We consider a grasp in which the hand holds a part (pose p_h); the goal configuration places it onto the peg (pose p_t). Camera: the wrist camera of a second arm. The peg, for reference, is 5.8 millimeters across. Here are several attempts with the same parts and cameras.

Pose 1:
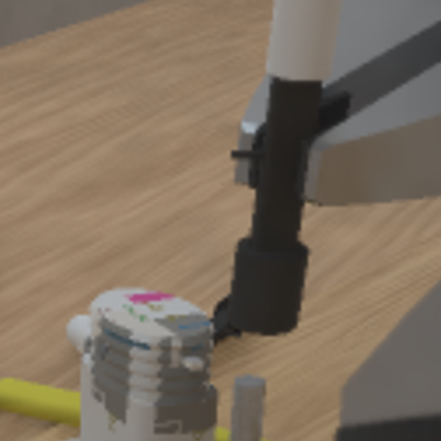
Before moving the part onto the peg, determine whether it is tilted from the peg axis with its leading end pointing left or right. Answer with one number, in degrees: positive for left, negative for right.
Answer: 3
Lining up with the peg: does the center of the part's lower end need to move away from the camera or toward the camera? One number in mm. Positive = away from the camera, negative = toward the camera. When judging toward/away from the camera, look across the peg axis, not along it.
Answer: 0.7
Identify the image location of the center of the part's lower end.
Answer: (262, 321)
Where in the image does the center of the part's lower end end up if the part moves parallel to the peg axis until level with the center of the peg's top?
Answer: (257, 382)

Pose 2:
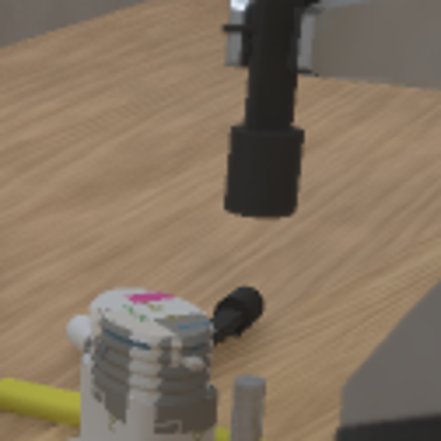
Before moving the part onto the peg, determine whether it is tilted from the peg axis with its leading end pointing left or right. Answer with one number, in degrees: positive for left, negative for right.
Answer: 1
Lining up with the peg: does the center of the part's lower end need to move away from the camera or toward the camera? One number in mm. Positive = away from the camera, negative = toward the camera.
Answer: -4.0
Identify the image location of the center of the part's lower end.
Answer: (259, 210)
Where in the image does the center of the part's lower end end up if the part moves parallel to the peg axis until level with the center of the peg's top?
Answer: (246, 373)

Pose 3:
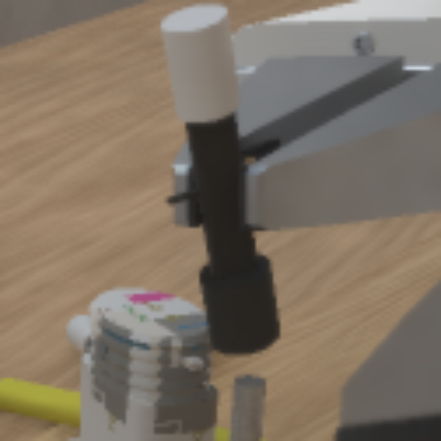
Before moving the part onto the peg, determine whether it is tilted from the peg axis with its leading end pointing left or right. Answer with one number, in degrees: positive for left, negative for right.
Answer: -12
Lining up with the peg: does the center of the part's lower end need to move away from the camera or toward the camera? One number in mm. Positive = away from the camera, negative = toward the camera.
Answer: -0.2
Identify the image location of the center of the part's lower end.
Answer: (245, 337)
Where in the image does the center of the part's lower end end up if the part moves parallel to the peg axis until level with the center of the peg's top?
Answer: (242, 380)

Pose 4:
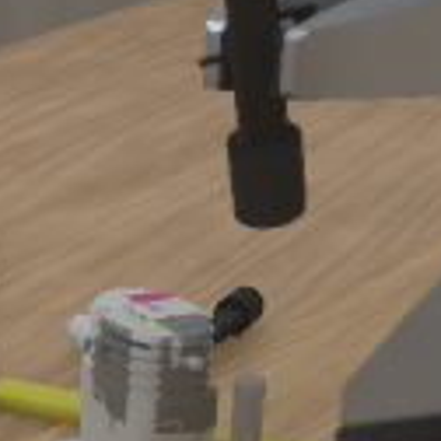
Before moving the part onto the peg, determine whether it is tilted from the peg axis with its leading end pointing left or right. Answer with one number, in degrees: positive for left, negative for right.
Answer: -9
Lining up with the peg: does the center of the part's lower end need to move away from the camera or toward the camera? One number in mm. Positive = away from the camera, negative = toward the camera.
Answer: -2.4
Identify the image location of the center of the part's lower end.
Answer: (270, 209)
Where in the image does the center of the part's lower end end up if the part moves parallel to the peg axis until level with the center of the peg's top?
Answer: (256, 376)

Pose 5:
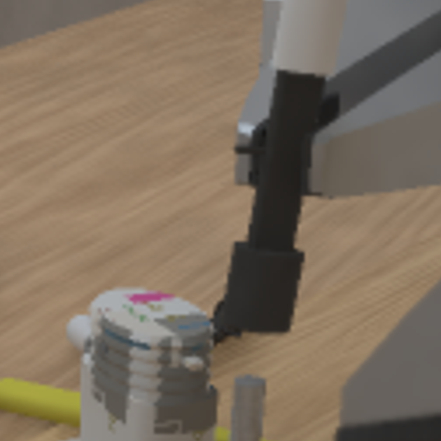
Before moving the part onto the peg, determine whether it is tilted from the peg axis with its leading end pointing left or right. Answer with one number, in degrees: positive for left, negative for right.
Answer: 6
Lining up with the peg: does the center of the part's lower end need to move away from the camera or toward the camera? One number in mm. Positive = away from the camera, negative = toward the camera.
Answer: -0.2
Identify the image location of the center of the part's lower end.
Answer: (255, 325)
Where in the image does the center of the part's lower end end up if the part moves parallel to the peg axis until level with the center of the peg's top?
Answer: (250, 380)

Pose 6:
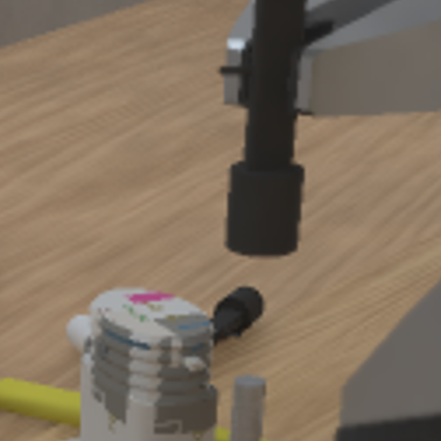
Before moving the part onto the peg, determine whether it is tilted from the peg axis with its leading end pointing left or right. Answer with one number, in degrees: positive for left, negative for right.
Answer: 0
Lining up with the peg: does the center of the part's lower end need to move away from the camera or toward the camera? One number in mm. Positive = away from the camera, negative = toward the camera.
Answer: 0.0
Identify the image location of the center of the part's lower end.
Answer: (260, 247)
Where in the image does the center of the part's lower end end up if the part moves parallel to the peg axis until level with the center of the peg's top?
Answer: (250, 380)

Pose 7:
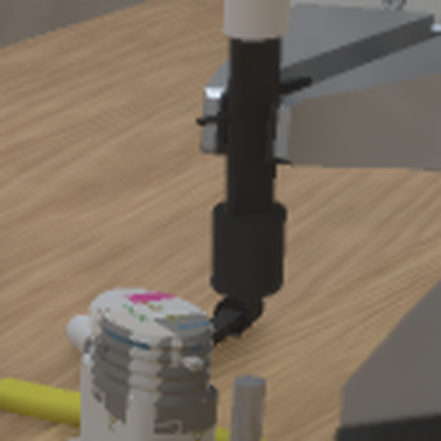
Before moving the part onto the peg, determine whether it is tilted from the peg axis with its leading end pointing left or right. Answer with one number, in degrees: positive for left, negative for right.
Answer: -2
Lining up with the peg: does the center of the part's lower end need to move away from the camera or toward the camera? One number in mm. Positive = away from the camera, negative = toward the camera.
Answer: 1.0
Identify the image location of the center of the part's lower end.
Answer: (246, 285)
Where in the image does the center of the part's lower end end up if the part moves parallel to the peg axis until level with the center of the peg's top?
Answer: (239, 382)

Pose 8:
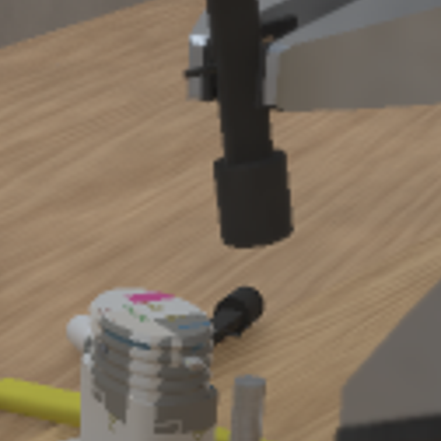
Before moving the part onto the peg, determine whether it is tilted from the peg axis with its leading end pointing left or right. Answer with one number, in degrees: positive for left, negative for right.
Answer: -10
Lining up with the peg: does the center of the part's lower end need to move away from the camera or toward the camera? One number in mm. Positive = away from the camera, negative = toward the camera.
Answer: -3.6
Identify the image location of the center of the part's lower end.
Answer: (257, 236)
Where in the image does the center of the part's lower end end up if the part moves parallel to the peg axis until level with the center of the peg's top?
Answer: (246, 373)
